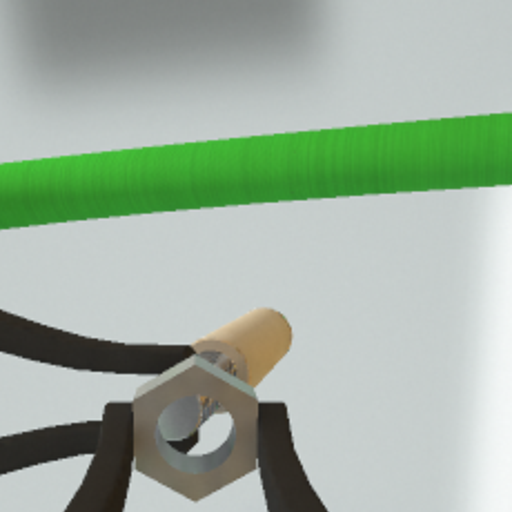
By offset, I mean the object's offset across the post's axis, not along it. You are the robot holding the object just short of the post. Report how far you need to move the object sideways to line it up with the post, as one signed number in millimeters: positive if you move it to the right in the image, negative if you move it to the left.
-8 mm

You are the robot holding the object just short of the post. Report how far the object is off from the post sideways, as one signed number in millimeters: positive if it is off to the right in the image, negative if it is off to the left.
+8 mm

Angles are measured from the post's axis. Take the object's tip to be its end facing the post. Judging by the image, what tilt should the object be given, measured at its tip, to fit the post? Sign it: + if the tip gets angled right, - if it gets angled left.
14°

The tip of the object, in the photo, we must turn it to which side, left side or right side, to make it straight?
right
